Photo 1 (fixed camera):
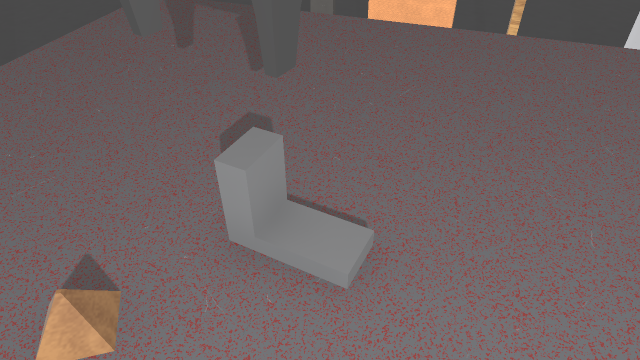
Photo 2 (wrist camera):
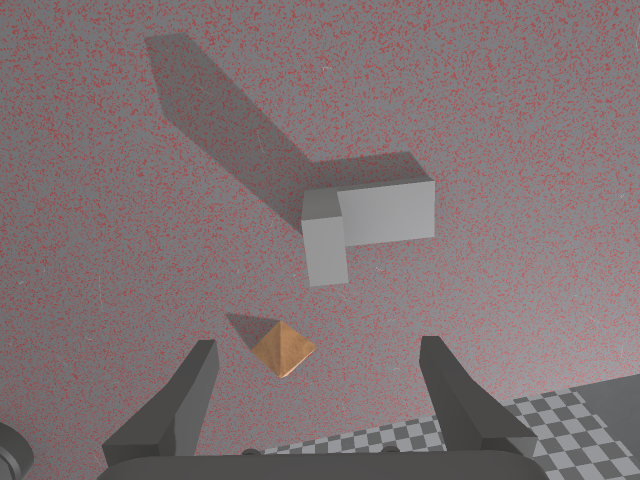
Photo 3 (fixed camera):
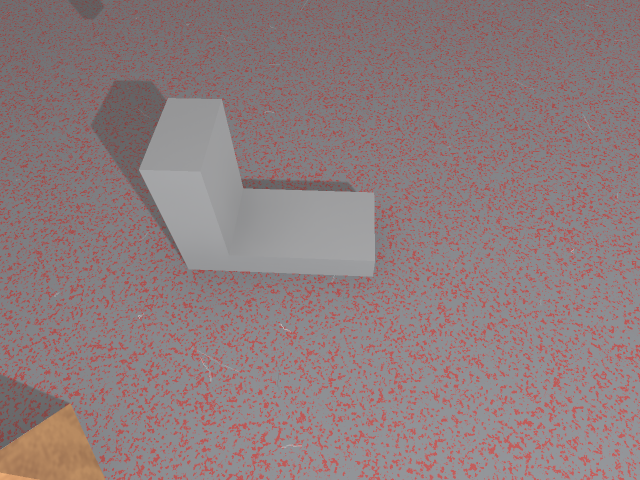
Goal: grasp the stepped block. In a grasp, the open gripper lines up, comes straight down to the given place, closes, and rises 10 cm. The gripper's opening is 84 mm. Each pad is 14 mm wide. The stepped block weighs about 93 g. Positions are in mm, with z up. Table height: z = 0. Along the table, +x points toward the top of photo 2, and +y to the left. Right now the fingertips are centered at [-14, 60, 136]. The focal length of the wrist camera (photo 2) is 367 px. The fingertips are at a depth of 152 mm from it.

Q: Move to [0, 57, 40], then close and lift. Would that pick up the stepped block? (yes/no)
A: yes

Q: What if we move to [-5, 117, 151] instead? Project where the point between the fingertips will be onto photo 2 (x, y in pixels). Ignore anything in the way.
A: [164, 360]

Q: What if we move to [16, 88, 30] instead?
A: [274, 209]
